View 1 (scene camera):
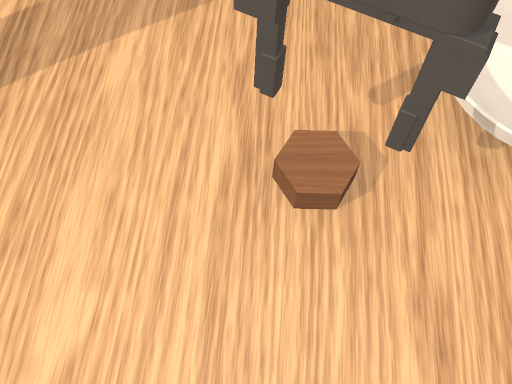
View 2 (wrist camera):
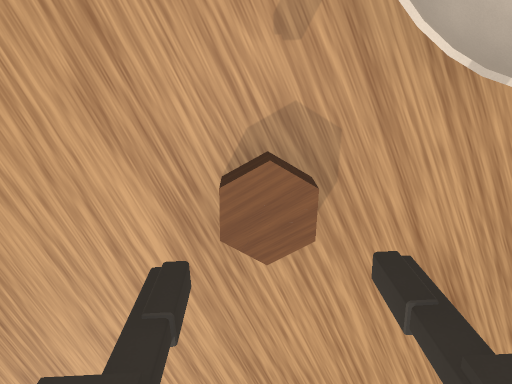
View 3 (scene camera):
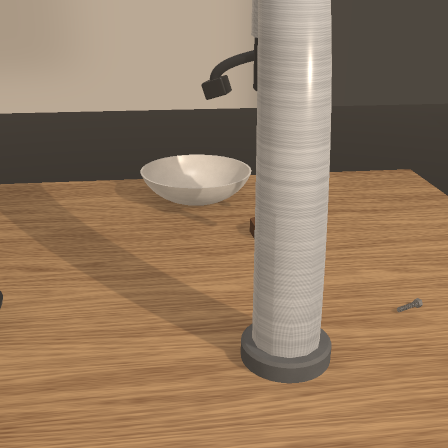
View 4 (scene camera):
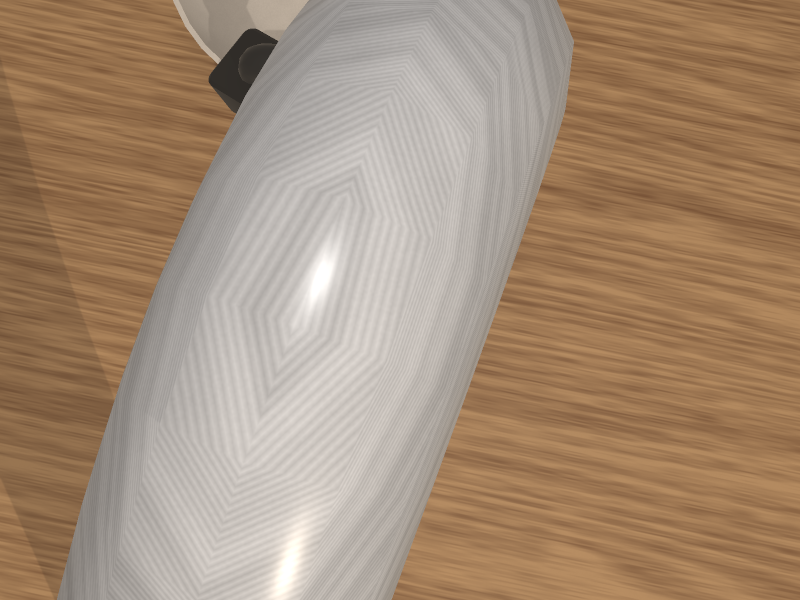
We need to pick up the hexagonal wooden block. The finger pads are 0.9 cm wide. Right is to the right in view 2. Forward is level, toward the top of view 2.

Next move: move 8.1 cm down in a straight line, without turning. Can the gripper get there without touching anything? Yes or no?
No
